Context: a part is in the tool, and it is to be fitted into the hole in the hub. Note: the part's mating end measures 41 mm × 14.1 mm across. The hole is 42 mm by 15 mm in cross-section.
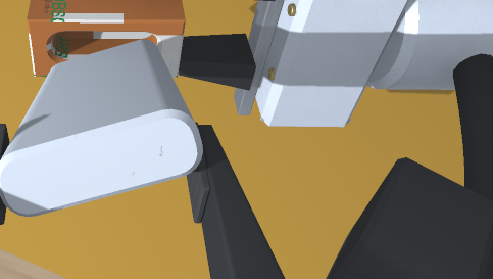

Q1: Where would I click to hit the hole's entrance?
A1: (104, 48)
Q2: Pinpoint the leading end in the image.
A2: (104, 69)
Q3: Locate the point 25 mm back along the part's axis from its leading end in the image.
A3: (103, 87)
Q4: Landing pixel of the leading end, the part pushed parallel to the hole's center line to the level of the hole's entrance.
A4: (104, 40)
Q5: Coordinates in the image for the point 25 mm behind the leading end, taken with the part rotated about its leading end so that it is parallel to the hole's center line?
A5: (104, 123)
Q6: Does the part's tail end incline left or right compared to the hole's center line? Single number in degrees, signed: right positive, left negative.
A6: -0.9
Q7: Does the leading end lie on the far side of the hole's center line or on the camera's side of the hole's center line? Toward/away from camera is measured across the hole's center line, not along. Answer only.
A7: Camera's side
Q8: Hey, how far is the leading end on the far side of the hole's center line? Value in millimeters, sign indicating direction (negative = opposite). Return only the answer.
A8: -4.4
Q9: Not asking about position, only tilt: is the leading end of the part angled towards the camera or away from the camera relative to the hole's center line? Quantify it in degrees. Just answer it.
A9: 32.0° away
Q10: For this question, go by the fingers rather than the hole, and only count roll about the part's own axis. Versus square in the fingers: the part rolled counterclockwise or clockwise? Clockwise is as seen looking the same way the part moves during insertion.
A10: Counterclockwise
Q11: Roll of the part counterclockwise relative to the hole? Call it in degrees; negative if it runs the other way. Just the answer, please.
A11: 17.2
